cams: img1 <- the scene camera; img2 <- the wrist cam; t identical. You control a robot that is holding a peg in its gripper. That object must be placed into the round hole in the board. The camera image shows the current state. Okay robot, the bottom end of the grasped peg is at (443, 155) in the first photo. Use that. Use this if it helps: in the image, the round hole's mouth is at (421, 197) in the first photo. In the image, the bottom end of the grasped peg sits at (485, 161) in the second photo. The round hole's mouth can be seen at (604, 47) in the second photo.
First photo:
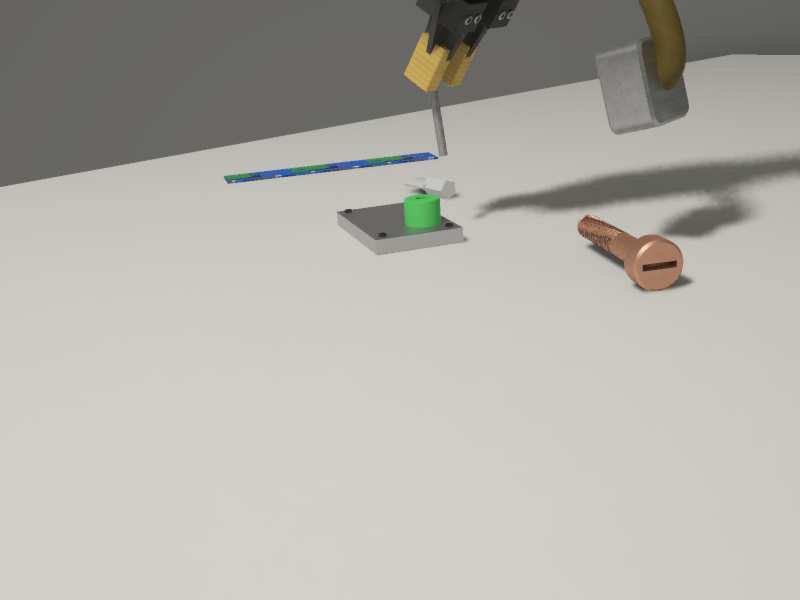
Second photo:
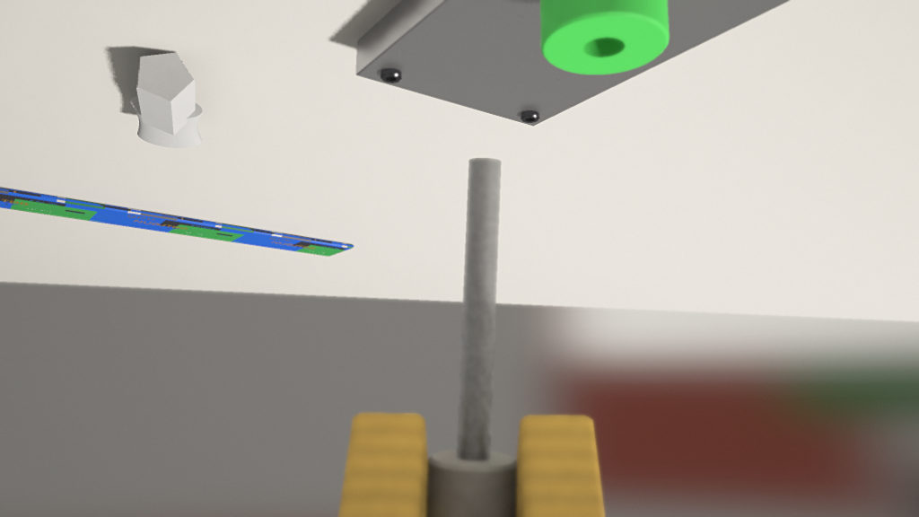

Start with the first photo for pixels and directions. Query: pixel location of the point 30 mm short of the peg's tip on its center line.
(434, 99)

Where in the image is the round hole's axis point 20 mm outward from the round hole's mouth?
(419, 160)

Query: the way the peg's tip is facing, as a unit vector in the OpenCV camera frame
[0.16, 0.97, 0.19]

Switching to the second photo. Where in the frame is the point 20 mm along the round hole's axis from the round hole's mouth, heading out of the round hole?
(607, 172)

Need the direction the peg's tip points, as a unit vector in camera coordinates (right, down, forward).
[0.04, -1.00, 0.08]

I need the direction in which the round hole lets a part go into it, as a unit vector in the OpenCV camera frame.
[0.01, -0.98, 0.22]

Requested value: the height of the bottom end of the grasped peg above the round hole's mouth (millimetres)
20 mm

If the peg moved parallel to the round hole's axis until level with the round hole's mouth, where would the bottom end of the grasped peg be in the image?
(485, 37)

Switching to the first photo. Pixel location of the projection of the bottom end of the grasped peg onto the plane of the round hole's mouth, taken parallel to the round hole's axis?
(445, 191)

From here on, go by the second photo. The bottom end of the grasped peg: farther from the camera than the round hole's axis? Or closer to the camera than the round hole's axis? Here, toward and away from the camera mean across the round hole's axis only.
closer

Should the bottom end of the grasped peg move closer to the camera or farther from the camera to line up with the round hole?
farther

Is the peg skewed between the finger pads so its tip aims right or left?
right

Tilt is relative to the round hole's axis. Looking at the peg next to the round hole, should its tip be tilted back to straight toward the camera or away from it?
Its tip should be tilted back away from the camera.

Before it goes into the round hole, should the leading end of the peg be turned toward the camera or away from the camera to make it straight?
away

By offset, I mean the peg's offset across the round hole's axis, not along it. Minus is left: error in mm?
-18 mm

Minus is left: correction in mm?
18 mm

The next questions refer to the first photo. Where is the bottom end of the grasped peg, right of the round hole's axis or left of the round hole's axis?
right

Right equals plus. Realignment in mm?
-13 mm
